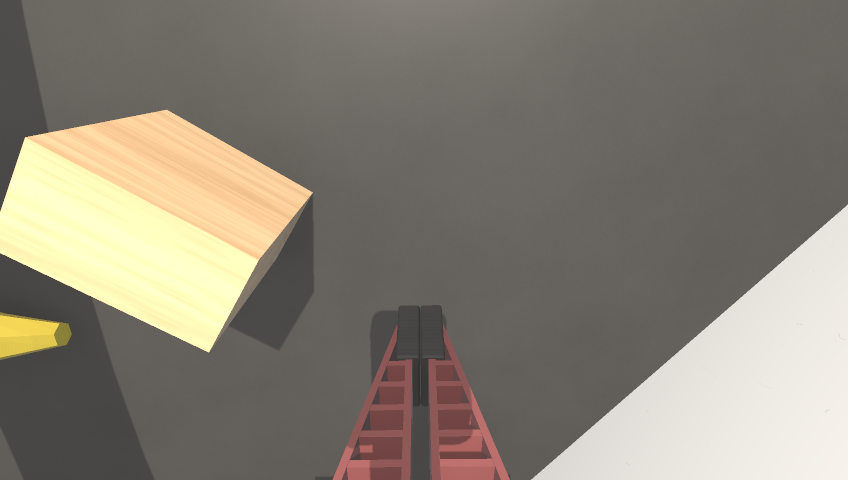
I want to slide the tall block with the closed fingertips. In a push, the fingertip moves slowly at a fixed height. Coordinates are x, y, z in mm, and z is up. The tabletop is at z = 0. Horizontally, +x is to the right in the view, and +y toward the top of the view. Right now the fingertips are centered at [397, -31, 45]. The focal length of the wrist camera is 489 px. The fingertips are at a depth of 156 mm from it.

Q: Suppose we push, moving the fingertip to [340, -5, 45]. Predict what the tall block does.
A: It slides along with almost no turn.

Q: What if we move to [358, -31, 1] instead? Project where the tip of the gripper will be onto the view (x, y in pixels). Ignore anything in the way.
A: [323, 273]

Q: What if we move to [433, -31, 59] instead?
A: [543, 353]

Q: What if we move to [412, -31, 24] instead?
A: [460, 298]

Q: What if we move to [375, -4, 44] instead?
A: [347, 249]

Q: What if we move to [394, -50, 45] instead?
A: [410, 379]

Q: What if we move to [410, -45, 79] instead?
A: [469, 441]

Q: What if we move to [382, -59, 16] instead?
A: [381, 355]
